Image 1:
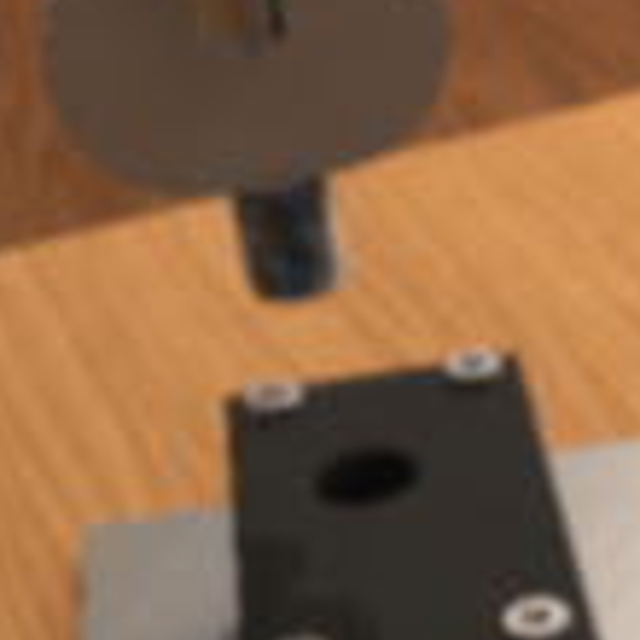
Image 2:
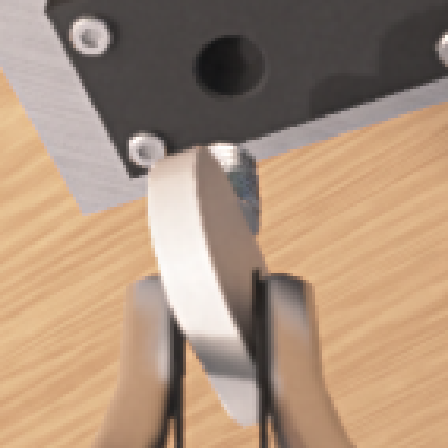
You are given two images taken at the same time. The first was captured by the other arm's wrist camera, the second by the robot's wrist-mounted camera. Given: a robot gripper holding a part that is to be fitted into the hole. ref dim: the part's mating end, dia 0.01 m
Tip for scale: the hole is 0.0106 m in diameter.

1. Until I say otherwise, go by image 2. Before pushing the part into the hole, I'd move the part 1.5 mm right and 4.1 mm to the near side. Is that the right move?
No. Swing the part's back end 2° to the near side, pivoting on its leading end. Then make that move, and push it straight in.
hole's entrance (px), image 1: (364, 475)
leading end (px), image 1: (298, 284)
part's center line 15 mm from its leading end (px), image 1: (268, 145)
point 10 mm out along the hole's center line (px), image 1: (350, 390)
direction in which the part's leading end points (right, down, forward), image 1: [0.12, 0.85, 0.51]
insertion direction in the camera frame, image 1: [0.08, 0.85, 0.52]
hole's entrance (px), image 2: (231, 69)
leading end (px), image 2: (223, 169)
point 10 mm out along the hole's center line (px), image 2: (232, 102)
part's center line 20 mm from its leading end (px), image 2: (225, 261)
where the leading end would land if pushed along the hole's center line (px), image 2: (222, 92)
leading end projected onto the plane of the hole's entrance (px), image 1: (329, 467)
